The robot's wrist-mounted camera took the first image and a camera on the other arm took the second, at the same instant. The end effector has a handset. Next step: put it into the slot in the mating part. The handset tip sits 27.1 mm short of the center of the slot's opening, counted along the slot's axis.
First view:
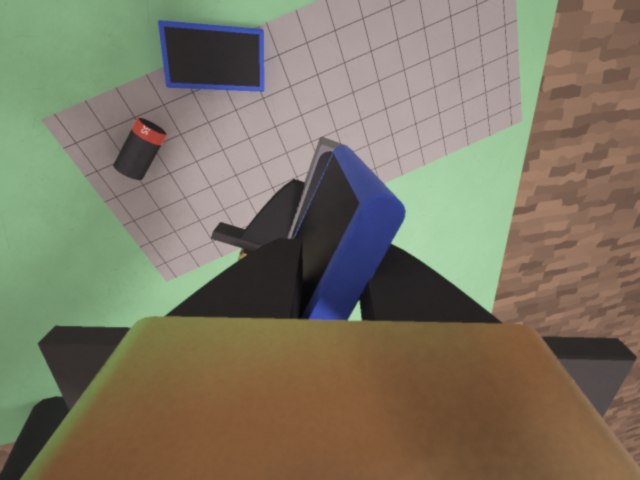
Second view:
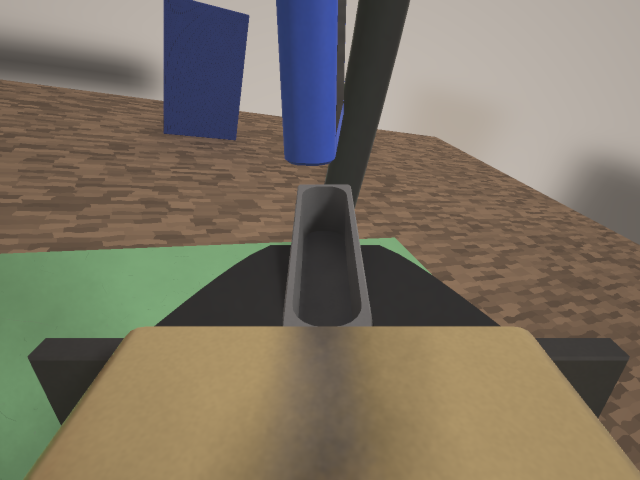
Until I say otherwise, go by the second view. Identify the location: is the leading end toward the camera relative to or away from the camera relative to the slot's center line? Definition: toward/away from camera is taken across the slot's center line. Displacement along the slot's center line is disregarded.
Away
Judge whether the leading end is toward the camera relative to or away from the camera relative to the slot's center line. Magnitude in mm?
Away, 12.5 mm
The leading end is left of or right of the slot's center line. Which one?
Left
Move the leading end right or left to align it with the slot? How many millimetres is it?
Right, 1.5 mm
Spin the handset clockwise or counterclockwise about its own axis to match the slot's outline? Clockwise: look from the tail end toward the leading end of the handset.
Counterclockwise
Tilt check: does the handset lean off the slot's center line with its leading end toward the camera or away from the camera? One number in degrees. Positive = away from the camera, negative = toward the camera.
-6
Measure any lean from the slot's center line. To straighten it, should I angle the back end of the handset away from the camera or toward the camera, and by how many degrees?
Toward the camera, 6 degrees
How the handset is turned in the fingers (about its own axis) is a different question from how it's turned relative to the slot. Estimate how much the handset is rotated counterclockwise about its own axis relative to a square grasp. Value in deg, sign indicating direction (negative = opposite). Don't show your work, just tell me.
-24
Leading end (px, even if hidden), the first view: (321, 200)
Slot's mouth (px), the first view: (316, 204)
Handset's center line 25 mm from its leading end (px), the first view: (323, 214)
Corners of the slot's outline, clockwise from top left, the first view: (322, 148), (348, 157), (310, 252), (287, 245)
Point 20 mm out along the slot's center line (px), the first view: (316, 216)
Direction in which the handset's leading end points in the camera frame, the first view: [-0.03, -0.36, 0.93]
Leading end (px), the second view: (320, 133)
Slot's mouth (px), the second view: (325, 237)
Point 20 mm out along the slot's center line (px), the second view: (326, 175)
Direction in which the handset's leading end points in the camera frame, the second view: [0.00, 0.88, 0.48]
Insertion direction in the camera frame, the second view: [0.00, 0.82, 0.57]
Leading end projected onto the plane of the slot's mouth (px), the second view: (320, 215)
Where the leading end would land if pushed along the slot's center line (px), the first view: (320, 185)
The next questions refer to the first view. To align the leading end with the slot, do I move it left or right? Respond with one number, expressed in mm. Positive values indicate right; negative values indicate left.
-2.9
